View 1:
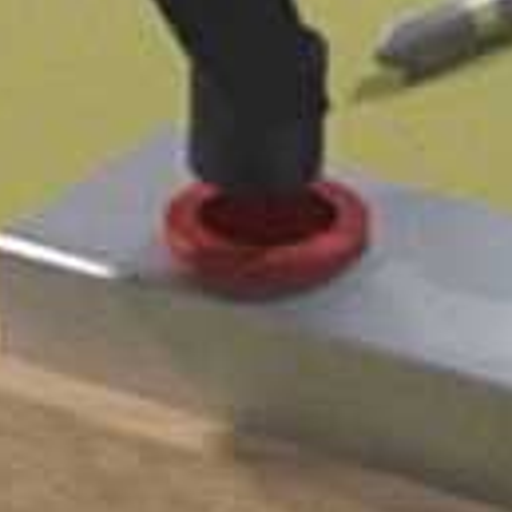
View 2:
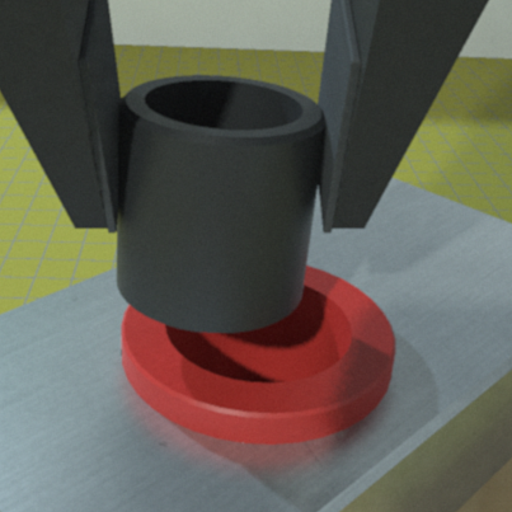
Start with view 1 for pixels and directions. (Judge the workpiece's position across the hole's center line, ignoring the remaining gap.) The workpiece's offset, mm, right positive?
-2.0 mm
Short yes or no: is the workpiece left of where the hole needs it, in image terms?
Yes
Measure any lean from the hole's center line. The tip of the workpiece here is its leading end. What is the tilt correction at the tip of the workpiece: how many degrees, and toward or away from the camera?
2° toward the camera
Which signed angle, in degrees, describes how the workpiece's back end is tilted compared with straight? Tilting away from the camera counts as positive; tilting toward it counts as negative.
-2°
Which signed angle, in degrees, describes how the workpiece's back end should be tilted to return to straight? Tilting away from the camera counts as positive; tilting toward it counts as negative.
+2°
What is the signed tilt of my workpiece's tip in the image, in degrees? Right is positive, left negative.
-2°
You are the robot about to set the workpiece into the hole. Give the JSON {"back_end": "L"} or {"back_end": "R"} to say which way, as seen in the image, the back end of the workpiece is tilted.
{"back_end": "R"}
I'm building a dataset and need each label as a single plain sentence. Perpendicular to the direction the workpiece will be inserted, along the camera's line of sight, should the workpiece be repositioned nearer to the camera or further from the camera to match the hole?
It should be repositioned nearer to the camera.
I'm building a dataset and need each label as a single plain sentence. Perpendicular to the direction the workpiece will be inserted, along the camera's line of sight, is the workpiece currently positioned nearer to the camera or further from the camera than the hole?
It is positioned further from the camera.
